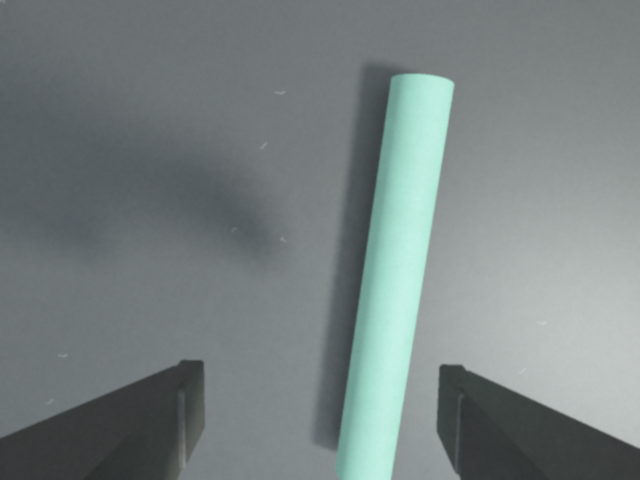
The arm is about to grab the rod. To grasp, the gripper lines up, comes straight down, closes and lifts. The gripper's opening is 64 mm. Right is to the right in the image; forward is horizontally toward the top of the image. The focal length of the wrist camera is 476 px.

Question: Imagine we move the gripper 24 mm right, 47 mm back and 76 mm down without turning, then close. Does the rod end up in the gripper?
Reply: Yes
